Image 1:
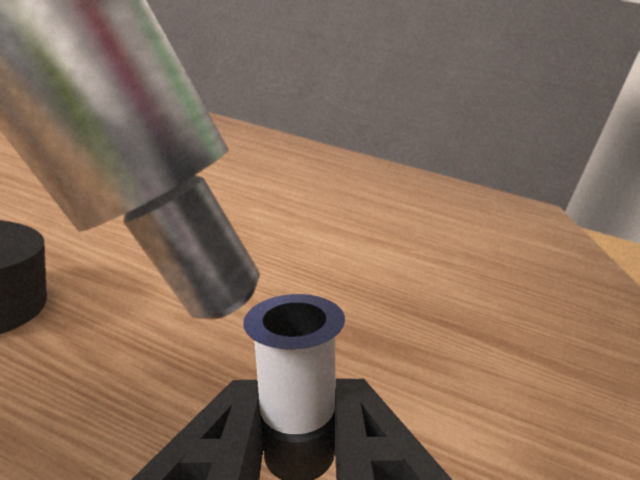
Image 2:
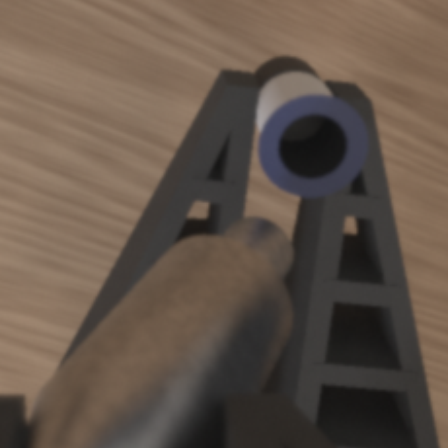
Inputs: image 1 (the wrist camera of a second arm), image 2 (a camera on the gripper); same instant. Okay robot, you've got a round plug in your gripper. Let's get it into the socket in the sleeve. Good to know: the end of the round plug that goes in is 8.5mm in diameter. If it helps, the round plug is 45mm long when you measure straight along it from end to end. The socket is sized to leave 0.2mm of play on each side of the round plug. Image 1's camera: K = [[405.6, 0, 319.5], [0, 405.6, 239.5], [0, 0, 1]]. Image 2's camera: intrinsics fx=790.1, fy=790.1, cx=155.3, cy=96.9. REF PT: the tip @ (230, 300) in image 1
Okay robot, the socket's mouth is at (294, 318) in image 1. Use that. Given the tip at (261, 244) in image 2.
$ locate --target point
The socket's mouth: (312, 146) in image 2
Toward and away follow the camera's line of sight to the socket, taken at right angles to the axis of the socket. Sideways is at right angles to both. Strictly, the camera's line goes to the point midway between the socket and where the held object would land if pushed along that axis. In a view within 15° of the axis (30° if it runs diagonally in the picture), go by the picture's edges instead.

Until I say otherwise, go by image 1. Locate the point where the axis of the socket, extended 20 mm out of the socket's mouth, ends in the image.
(289, 175)
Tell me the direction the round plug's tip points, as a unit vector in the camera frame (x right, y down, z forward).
[0.42, 0.83, 0.37]
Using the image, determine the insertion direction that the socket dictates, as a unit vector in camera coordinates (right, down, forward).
[0.01, 0.93, 0.36]
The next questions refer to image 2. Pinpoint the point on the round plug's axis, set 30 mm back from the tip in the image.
(156, 394)
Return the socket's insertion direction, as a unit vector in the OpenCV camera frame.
[0.01, -0.30, 0.95]
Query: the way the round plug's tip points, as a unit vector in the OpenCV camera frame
[0.42, -0.28, 0.86]
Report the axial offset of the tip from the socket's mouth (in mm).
9 mm
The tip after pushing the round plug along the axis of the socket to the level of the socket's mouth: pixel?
(253, 213)
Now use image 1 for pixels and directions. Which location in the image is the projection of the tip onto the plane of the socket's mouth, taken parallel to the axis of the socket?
(237, 366)
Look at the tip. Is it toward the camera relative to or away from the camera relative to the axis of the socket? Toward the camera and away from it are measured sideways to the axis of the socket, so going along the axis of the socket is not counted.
toward
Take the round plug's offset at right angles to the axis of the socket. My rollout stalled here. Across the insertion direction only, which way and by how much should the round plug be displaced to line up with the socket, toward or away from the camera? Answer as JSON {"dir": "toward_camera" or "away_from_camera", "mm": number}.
{"dir": "away_from_camera", "mm": 9}
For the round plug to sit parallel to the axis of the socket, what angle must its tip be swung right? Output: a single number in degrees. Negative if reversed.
-24.5
